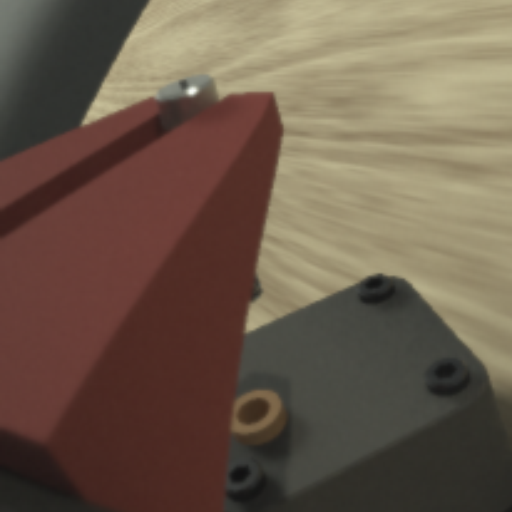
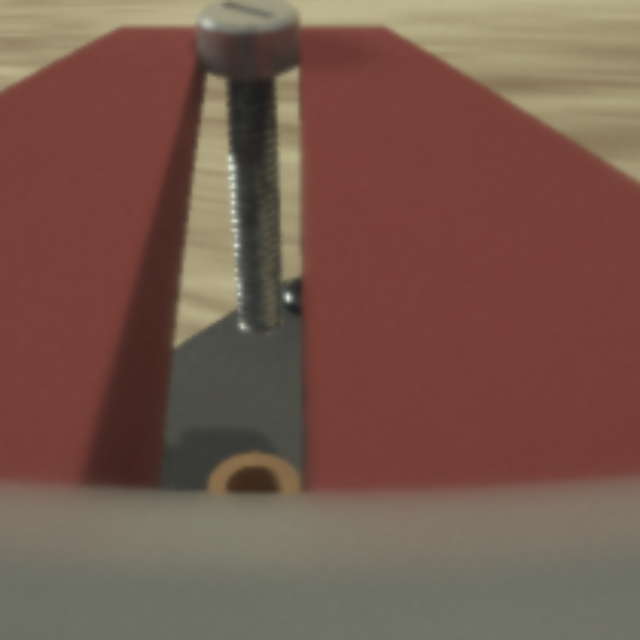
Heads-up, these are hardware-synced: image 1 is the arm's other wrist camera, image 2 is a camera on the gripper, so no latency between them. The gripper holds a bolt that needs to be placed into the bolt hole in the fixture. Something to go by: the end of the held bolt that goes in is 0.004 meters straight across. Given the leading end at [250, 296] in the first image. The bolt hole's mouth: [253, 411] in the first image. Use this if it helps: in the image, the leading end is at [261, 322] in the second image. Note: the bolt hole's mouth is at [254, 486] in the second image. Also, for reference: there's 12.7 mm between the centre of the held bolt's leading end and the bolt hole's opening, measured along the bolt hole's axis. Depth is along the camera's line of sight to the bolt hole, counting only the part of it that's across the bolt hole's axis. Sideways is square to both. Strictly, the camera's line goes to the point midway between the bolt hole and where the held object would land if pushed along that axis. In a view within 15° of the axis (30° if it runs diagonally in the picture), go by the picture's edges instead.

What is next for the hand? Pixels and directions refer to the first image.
Tilt the bolt's rear end 2° nearer to the camera, pivoting on its leading end. Shift the bolt 6 mm to the left and 5 mm nearer to the camera. Then guide it straight in.
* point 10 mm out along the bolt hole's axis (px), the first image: [223, 350]
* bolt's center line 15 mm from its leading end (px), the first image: [212, 188]
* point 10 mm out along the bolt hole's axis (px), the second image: [250, 406]
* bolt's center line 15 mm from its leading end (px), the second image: [254, 167]
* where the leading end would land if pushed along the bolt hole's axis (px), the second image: [265, 426]
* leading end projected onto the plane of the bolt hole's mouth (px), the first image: [283, 373]
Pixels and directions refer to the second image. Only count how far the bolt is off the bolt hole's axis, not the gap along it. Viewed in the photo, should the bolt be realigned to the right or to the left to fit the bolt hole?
Left
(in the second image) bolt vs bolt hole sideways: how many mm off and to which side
1 mm, right
